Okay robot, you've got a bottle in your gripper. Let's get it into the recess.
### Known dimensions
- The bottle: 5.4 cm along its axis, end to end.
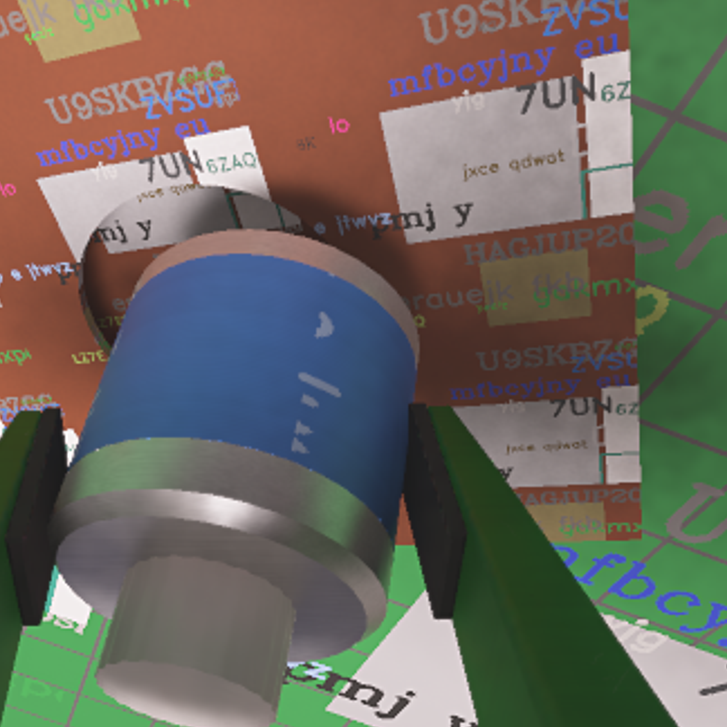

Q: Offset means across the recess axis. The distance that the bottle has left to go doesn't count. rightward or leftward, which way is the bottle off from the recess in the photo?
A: rightward

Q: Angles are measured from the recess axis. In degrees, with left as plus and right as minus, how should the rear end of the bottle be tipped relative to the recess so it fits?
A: +3°

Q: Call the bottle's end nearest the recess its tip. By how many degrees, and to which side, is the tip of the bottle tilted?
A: 3° to the left

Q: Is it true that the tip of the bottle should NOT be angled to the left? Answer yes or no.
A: yes

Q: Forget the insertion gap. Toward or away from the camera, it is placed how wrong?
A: Too much toward the camera

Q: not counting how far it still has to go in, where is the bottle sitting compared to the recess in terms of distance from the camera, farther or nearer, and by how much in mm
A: nearer, 12 mm

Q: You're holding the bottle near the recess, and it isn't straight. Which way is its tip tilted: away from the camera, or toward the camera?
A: toward

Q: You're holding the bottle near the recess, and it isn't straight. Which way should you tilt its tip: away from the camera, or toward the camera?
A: away

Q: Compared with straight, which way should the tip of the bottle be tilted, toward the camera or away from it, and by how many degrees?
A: Away from the camera, 9°
